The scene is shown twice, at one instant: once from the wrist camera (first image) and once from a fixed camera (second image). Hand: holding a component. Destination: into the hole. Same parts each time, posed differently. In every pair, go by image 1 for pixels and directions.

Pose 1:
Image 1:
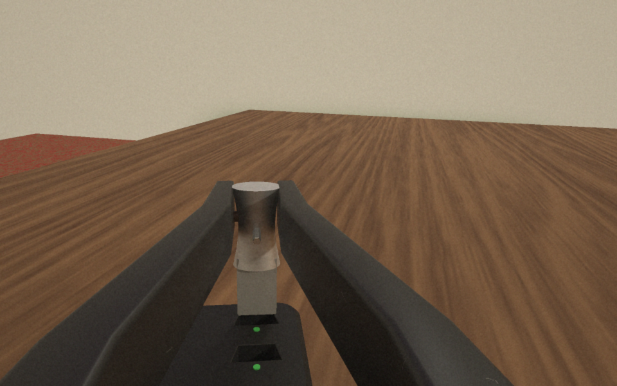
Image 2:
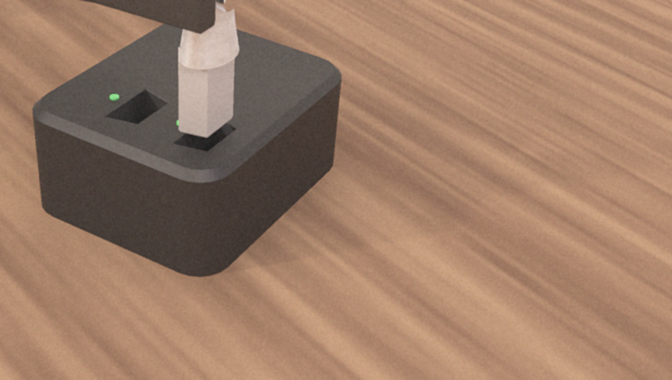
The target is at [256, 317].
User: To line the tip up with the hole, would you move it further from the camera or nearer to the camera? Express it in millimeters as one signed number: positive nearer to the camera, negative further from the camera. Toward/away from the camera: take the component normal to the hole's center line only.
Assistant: 0.4

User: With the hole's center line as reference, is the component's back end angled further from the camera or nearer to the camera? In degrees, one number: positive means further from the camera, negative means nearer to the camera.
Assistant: 0

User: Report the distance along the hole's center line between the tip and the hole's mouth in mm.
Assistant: 2.8 mm

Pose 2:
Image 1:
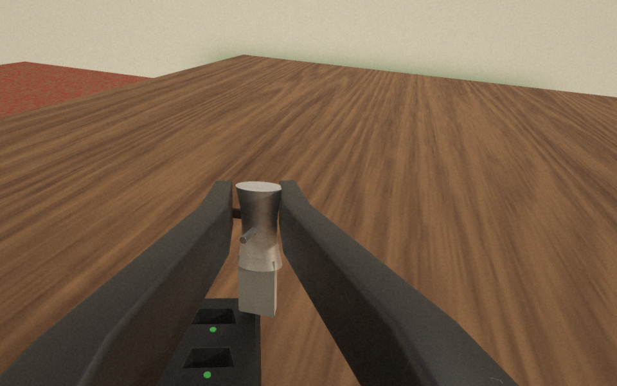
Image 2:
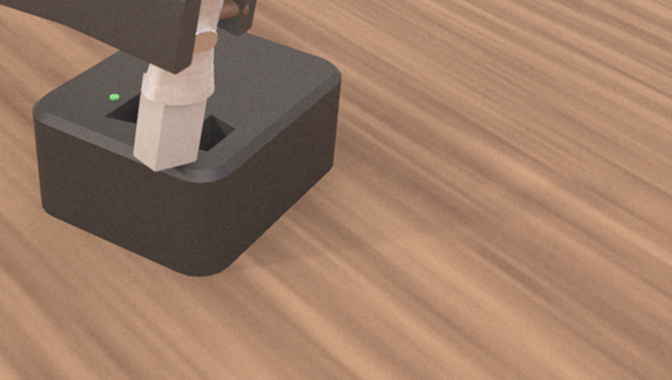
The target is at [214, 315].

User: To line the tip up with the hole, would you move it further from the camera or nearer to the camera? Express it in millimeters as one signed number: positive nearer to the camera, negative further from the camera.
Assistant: 0.2

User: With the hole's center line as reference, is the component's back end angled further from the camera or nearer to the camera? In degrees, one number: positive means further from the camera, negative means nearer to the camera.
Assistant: 8

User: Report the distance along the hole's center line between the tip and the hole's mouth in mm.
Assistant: 1.9 mm
